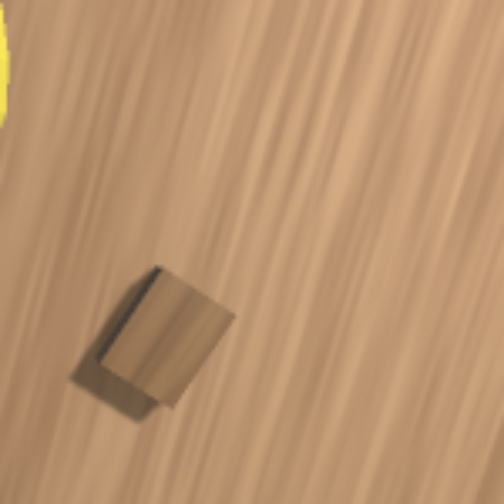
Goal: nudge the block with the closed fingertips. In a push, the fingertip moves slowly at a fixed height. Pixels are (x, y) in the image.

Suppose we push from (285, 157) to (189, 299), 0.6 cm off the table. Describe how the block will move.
It slides along with almost no turn.
